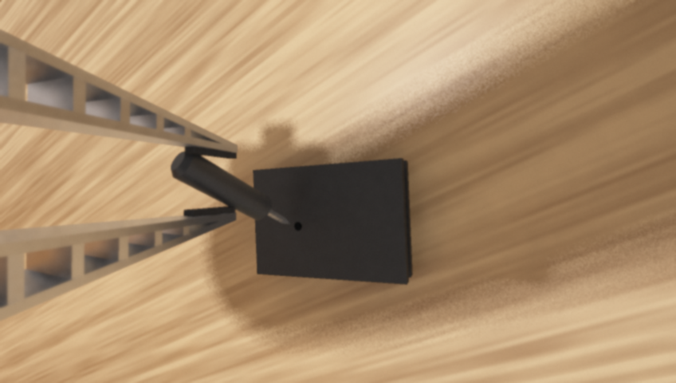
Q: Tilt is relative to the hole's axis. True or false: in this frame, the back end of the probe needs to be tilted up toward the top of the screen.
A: False
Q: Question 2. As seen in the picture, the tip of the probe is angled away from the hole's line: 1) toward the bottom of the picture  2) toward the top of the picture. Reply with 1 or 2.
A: 1
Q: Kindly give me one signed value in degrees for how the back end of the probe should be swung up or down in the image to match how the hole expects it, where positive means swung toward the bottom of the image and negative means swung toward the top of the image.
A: +30°
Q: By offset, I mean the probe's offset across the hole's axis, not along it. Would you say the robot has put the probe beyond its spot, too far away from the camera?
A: Yes
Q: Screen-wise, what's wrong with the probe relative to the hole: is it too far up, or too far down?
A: It's too far up on the screen.
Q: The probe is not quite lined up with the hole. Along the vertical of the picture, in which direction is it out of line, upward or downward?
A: Upward
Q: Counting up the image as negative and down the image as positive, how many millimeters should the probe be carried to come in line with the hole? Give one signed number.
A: +2.0 mm
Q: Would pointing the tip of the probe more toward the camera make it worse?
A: Yes
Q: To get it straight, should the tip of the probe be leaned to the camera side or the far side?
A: Lean it 9° to the far side.
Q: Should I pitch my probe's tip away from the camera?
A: Yes.
